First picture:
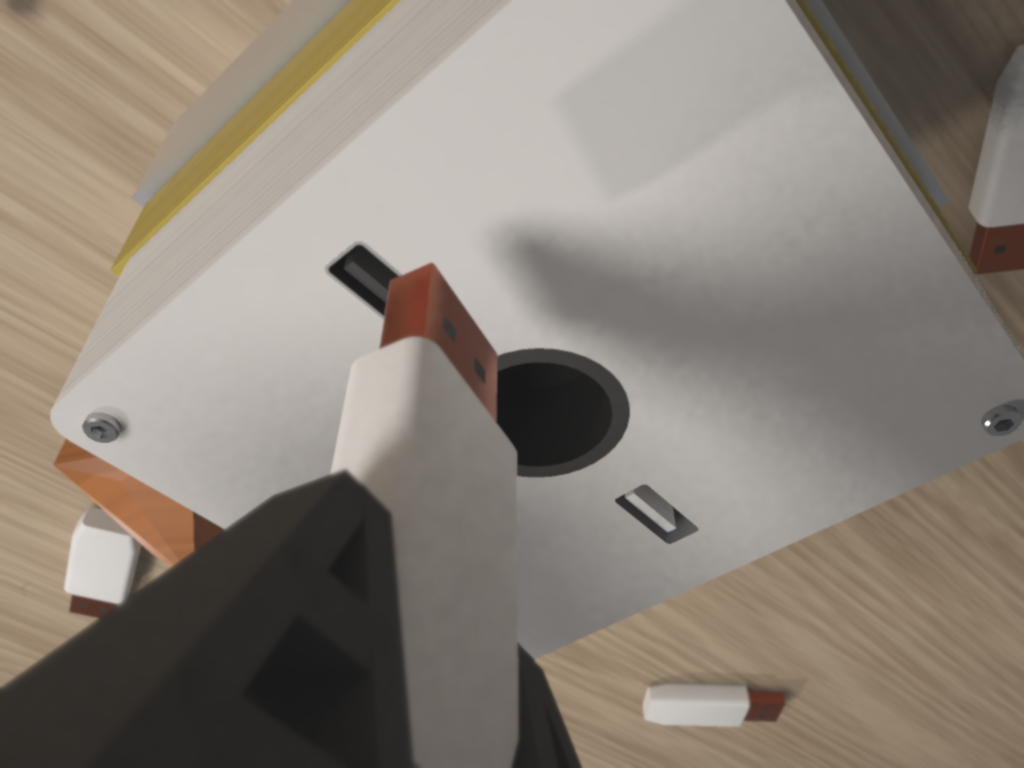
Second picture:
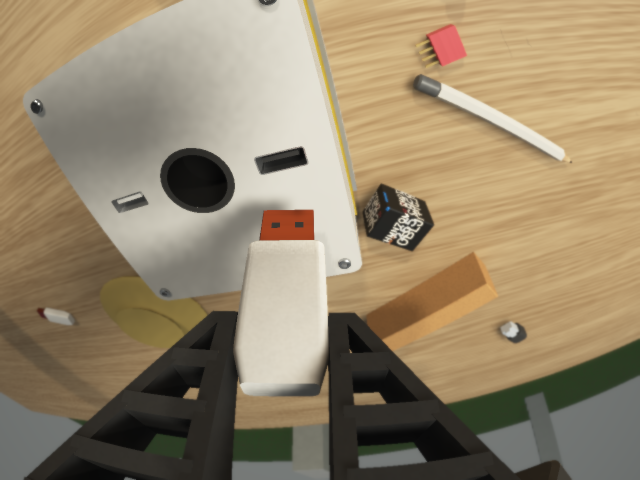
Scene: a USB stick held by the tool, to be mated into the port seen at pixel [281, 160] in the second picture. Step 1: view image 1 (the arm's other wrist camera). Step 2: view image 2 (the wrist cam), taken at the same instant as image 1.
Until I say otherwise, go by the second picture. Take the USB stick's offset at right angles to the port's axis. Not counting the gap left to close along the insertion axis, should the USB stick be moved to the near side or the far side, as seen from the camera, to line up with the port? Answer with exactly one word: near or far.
near
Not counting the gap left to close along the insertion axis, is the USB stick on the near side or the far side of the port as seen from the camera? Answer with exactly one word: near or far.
far
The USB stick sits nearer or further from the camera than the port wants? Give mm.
Further, 8.5 mm.
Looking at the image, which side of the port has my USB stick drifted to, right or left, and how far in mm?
Right, 3.4 mm
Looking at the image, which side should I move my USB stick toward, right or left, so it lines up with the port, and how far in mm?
Left, 3.4 mm
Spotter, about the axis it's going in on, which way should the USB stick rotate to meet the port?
Counterclockwise
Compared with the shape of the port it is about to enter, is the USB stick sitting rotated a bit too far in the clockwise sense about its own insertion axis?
Yes
